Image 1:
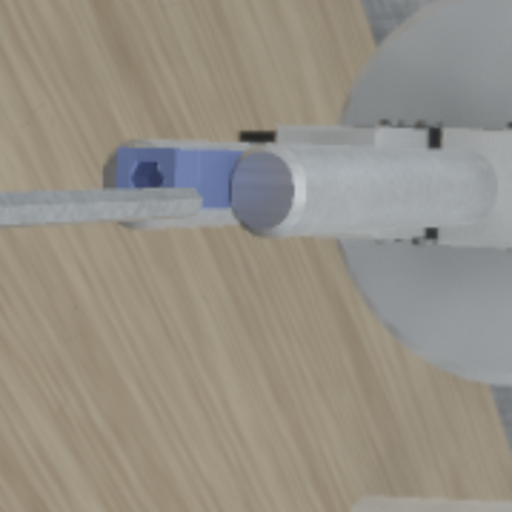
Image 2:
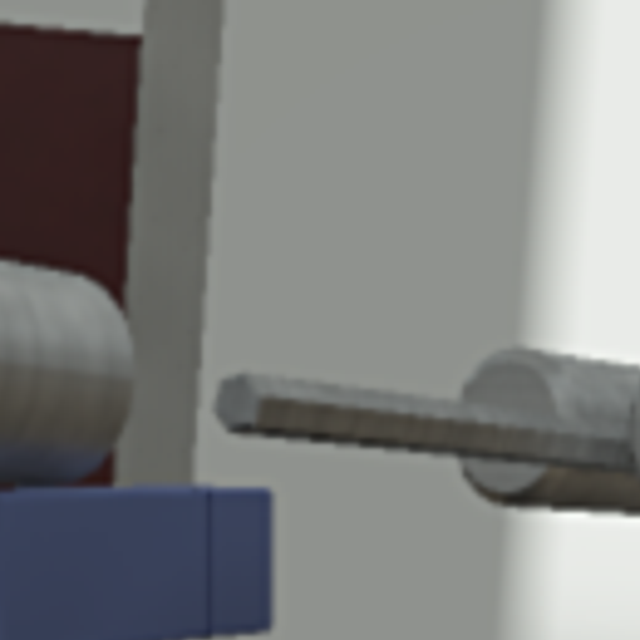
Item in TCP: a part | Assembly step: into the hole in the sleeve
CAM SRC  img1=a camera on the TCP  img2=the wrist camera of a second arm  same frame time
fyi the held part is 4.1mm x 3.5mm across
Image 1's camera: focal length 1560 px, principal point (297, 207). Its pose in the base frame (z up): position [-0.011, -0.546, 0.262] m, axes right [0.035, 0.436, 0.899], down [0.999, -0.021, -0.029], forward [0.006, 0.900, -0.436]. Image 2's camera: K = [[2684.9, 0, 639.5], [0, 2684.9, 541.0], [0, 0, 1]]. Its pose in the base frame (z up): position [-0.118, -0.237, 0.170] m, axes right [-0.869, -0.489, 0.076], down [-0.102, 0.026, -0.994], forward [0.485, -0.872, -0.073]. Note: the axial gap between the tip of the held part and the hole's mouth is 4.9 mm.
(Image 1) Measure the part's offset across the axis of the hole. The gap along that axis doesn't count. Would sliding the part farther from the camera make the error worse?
No
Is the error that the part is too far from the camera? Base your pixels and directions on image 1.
No
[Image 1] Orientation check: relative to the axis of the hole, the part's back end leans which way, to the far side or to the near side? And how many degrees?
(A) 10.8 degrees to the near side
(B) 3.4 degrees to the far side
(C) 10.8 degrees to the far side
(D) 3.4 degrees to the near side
B
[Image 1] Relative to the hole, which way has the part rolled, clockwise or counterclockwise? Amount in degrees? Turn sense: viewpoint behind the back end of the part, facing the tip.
16.6 degrees counterclockwise
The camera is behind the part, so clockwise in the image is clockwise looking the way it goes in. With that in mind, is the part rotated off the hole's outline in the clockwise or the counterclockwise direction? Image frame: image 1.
It's rotated off in the counterclockwise direction.
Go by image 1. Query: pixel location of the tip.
(190, 202)
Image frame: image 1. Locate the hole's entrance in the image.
(145, 178)
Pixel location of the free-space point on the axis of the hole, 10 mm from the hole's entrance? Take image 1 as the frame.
(104, 179)
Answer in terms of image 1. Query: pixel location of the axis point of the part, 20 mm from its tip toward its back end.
(96, 206)
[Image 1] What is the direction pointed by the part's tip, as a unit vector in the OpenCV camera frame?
[0.48, -0.03, 0.87]
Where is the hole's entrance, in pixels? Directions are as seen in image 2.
(219, 558)
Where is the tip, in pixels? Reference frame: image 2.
(235, 402)
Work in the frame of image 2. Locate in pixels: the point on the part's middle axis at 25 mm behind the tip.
(448, 427)
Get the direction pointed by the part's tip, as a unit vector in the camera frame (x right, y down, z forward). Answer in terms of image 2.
[-0.48, -0.03, -0.88]
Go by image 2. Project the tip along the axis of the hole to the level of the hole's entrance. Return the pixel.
(186, 401)
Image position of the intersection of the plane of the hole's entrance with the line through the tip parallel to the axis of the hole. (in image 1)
(209, 202)
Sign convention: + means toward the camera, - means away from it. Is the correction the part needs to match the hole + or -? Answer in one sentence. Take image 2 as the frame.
The correction is +.
